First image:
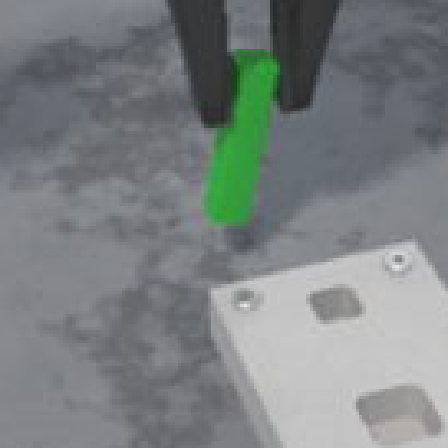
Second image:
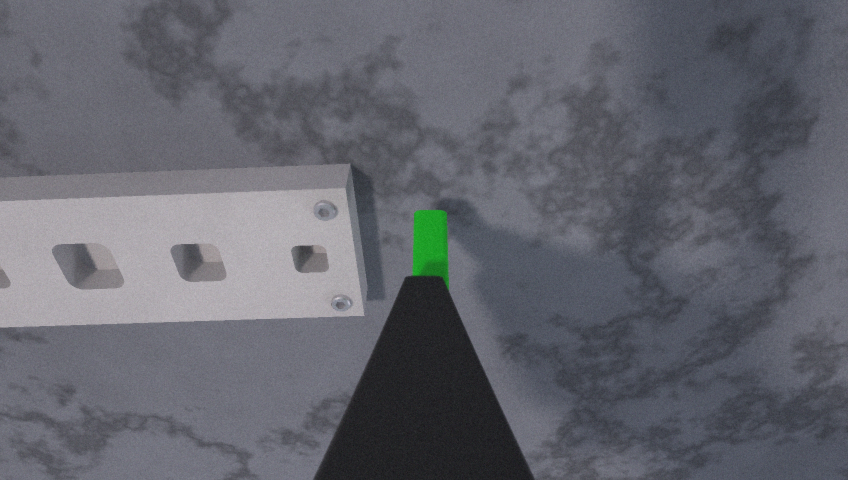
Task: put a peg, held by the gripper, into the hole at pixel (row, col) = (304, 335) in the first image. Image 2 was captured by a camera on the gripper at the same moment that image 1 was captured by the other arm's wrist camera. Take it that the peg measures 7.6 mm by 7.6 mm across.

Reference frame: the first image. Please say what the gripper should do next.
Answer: Tilt the peg's tail end 11° left and 3° closer to the camera, pivoting on its tip. Twist it 3° counterclockwise, as seen from its tail end. Shift the peg 20.0 mm right and 25.1 mm closer to the camera. Then push it straight in.
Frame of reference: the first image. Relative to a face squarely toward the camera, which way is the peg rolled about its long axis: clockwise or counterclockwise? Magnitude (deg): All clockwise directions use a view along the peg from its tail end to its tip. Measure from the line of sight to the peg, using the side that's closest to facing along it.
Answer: counterclockwise, 23°
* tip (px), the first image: (225, 212)
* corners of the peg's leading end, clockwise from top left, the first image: (201, 200), (238, 199), (249, 223), (211, 225)
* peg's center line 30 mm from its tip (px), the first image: (251, 82)
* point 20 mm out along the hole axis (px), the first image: (336, 218)
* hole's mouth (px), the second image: (310, 259)
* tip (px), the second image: (430, 221)
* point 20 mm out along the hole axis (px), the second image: (295, 316)
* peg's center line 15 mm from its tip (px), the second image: (430, 271)
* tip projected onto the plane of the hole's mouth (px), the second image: (430, 219)
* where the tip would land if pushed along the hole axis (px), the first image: (225, 215)
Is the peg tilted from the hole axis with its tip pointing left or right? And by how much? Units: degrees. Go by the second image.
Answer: left, 1°
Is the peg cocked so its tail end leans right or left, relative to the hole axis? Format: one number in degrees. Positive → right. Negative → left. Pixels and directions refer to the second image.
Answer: 1
